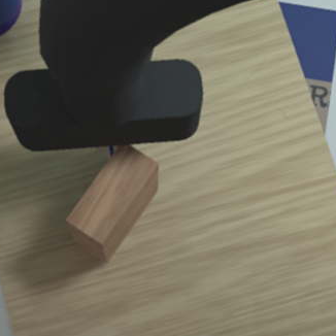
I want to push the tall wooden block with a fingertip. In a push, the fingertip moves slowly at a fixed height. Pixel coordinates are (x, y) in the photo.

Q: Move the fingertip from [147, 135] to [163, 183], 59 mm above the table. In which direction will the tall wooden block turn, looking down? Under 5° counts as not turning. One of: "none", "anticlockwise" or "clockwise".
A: clockwise
